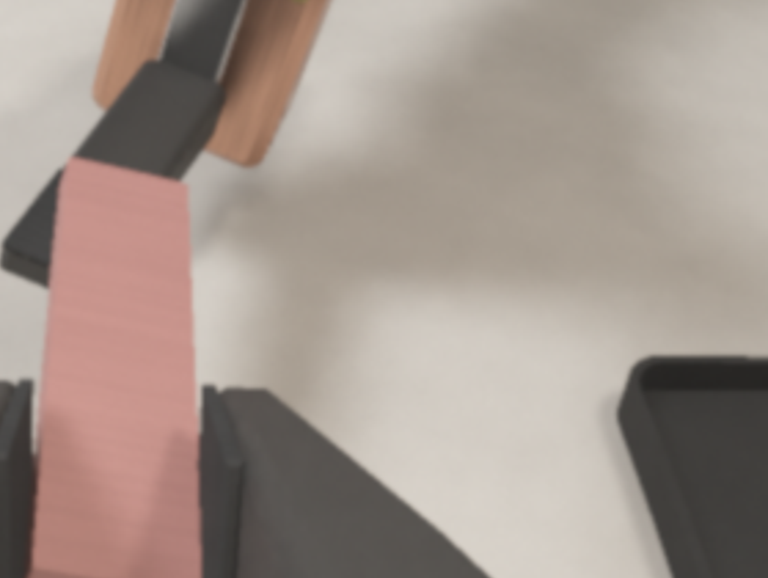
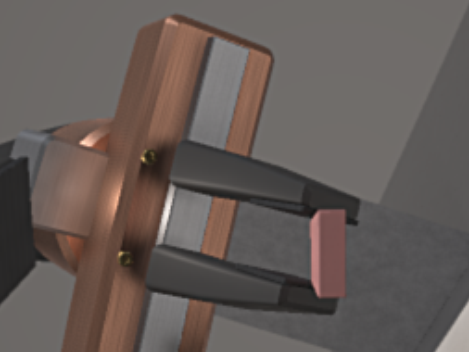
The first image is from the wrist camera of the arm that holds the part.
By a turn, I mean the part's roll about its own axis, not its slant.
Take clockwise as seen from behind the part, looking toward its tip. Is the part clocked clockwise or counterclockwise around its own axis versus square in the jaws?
clockwise

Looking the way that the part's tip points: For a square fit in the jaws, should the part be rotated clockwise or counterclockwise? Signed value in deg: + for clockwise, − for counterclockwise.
-13

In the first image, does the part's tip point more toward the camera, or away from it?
away

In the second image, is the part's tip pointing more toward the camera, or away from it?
toward
